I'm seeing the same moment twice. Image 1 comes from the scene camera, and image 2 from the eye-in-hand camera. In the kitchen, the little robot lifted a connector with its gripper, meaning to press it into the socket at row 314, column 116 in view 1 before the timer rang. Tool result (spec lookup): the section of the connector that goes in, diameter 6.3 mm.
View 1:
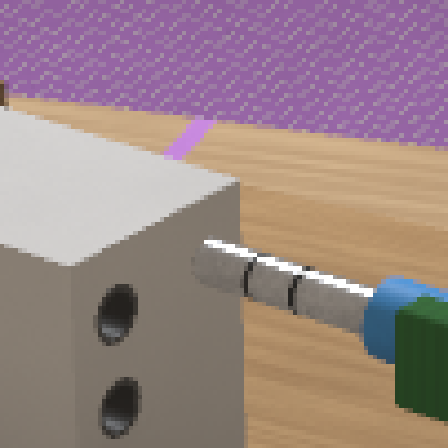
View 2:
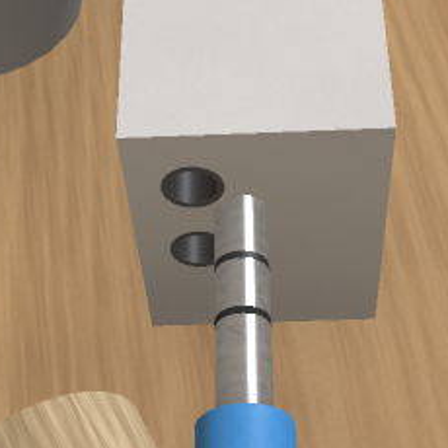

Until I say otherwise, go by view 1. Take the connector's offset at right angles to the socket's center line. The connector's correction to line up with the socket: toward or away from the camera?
Toward
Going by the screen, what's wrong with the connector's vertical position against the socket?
It's high
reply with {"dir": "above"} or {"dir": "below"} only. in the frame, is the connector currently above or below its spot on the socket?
{"dir": "above"}
